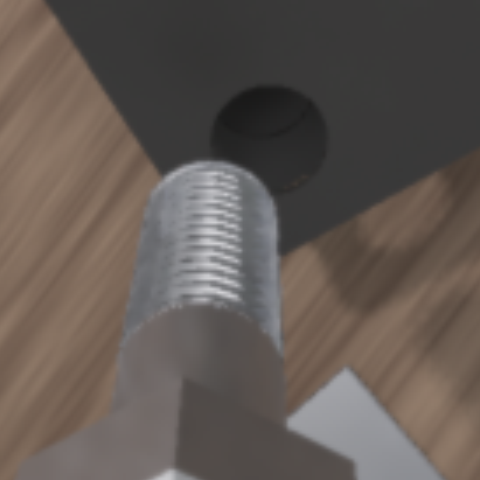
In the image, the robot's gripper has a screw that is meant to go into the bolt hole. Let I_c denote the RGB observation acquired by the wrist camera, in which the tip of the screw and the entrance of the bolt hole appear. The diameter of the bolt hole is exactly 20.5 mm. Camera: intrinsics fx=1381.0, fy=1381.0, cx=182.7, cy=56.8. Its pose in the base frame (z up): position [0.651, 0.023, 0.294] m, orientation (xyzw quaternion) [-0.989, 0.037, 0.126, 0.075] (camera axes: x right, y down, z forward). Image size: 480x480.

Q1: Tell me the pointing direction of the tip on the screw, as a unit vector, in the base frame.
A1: [-0.16, 0.44, -0.88]
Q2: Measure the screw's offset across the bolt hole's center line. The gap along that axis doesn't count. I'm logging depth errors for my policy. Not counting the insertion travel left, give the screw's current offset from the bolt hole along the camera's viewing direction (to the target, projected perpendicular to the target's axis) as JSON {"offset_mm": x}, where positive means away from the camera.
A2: {"offset_mm": -4}
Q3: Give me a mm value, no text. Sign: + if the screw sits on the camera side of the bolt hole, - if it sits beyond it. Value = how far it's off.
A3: 4
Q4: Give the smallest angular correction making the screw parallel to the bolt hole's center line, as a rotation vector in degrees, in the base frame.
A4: [0, 2, 1]
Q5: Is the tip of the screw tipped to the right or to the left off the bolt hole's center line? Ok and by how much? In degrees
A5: right, 3°
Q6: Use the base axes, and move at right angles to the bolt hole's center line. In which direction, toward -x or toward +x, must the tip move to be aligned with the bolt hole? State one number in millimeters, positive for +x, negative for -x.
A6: 10
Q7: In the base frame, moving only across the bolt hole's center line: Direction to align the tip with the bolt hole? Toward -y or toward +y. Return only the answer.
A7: -y
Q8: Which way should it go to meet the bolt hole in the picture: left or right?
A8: Right
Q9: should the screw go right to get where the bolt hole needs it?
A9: yes
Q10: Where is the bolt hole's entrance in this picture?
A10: (269,141)
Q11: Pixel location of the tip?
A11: (211,220)
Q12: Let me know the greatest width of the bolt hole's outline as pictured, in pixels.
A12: 118 px
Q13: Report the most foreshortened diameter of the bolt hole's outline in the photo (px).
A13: 109 px
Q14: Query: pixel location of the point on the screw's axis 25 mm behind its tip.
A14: (206,300)
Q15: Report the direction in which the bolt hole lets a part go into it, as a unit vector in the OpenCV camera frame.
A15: [0.00, -0.29, 0.96]
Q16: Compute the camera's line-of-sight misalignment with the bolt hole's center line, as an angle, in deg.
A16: 21°
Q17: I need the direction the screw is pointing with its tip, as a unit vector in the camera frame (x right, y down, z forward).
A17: [0.05, -0.30, 0.95]
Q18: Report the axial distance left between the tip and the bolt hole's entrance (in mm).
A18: 39 mm
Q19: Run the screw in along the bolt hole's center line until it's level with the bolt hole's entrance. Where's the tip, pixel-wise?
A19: (207,127)
